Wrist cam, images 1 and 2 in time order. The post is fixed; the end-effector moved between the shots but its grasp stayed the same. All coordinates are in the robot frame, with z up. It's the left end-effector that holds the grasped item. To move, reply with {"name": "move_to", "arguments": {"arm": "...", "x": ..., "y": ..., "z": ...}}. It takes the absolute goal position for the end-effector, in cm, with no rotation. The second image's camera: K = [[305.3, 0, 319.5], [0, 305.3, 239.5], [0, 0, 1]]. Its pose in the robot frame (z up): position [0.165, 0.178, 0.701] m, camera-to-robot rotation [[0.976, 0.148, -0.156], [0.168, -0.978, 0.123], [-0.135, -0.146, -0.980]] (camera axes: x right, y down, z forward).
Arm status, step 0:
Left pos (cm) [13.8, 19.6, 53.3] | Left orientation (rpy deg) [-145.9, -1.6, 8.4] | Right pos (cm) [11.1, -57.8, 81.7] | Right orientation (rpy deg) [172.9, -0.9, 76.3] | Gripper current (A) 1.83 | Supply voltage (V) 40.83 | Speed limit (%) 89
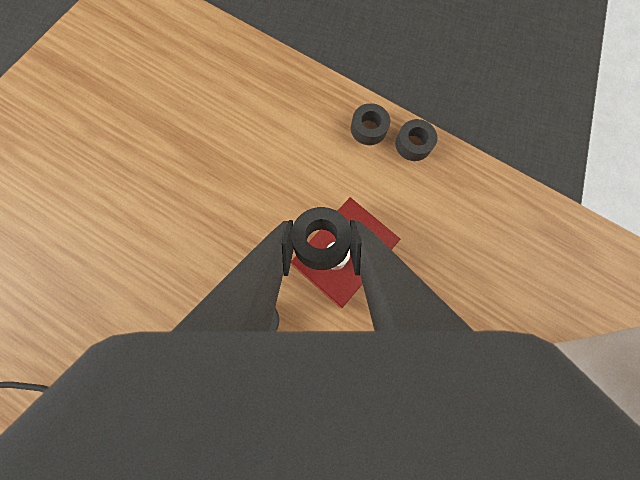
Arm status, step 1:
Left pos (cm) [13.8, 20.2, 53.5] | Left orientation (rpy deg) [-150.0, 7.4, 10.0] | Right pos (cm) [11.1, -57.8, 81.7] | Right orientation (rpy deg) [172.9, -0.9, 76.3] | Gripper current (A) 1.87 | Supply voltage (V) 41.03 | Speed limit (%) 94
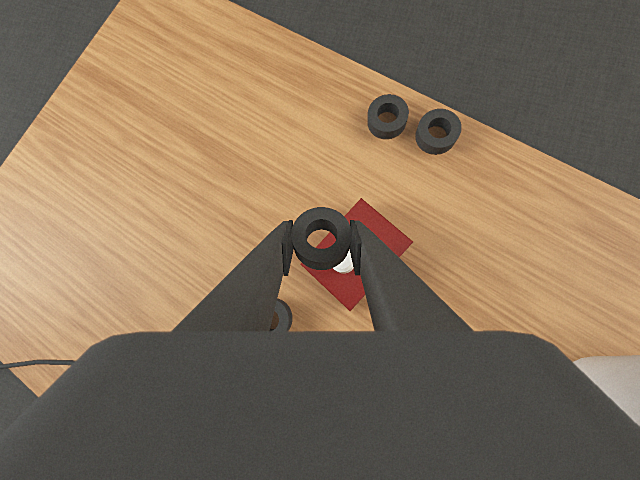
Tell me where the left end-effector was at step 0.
[13.8, 19.6, 53.3]
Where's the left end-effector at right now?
[13.8, 20.2, 53.5]
